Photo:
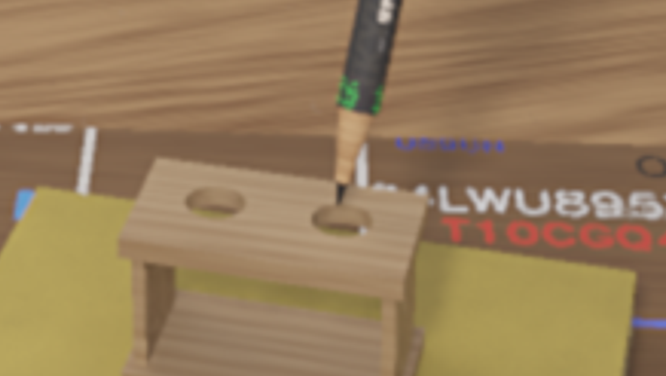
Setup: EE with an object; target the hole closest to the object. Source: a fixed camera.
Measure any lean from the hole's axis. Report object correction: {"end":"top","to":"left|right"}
{"end":"top","to":"left"}
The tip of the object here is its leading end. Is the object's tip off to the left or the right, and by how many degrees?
The left, 11°
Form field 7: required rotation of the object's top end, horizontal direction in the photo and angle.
Left, 11°
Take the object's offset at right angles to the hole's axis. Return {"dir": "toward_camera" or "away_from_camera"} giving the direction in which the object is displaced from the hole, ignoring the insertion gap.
{"dir": "away_from_camera"}
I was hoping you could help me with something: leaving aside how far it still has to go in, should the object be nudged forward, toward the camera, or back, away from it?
forward
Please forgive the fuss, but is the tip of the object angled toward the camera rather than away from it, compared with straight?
Yes
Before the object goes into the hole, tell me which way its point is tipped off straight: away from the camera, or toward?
Toward
